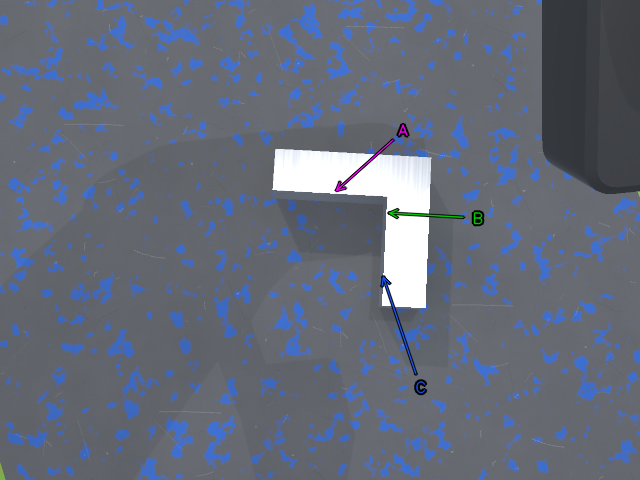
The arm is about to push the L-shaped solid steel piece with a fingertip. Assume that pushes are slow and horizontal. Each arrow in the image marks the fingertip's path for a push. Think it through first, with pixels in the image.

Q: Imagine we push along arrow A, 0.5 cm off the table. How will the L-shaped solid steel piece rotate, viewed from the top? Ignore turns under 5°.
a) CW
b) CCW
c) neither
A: Center of mass: (372, 209)
Path: (392, 140) to (336, 190)
Looking along the push, its line passes 2.1 cm right of the center of mass.
Pushing on the right turns it counterclockwise.
Answer: b
